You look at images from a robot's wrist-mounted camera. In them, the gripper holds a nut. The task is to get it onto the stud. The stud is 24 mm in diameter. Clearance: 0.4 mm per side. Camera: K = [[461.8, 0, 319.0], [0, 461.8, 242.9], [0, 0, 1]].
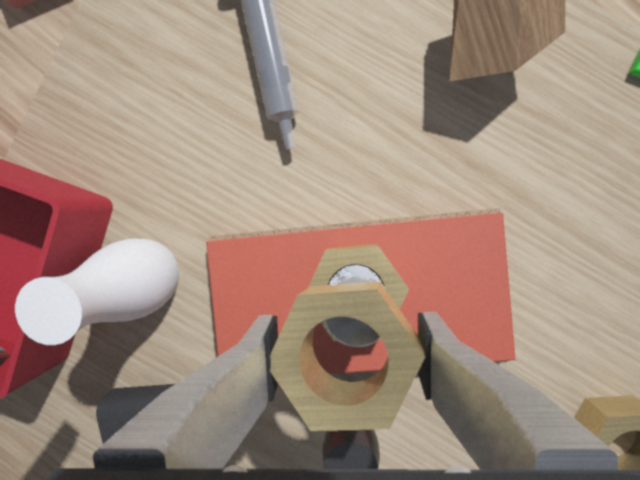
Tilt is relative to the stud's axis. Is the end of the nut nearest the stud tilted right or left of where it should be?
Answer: right
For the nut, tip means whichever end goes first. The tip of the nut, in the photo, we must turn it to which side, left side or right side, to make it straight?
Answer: left
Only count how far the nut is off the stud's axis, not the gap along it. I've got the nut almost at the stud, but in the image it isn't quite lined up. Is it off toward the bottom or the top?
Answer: bottom
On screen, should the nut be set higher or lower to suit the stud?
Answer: higher
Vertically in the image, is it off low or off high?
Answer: Low
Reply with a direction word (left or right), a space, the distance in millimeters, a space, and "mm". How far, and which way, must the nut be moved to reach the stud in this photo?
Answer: right 2 mm
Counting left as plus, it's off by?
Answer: 2 mm
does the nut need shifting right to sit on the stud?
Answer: yes
